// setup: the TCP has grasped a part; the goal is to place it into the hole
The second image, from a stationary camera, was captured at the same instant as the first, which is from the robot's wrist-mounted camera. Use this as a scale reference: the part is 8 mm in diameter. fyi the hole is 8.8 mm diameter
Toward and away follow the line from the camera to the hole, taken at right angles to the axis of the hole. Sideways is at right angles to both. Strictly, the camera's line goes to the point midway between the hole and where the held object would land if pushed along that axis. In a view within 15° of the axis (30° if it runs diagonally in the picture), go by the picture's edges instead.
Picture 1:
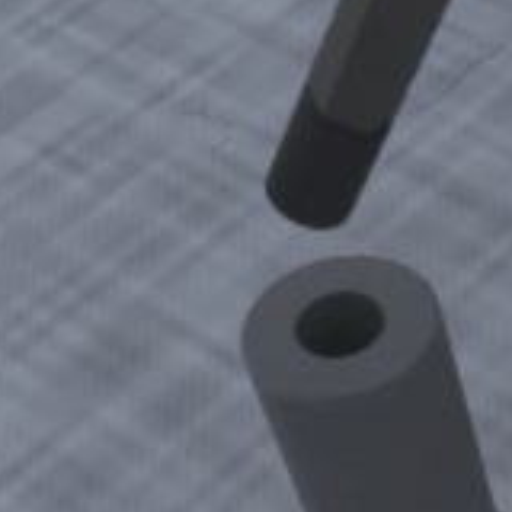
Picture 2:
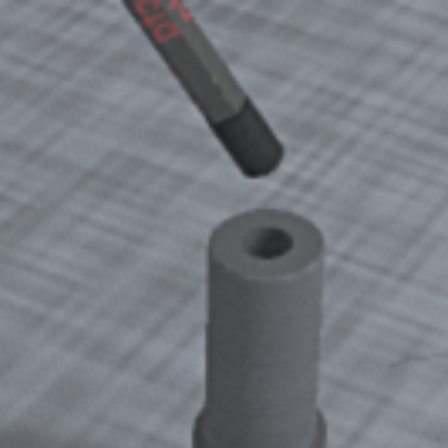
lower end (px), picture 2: [265, 164]
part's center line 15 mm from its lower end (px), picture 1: [355, 89]
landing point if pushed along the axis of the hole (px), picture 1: [346, 324]
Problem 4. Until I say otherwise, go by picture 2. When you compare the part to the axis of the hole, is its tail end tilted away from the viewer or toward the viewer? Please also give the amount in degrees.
4° toward
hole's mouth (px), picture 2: [267, 242]
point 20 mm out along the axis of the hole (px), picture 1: [288, 171]
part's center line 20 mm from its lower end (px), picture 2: [207, 80]
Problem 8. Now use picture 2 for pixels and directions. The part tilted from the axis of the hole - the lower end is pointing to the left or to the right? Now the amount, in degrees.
29° right
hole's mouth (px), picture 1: [339, 324]
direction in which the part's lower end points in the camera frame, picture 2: [0.37, 0.74, 0.57]
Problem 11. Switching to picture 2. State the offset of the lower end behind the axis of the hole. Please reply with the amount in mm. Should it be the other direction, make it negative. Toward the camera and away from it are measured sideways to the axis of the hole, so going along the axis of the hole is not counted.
0.0
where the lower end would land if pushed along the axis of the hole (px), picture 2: [263, 242]
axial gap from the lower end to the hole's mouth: 16.3 mm
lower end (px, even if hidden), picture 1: [306, 202]
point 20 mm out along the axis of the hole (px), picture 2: [270, 146]
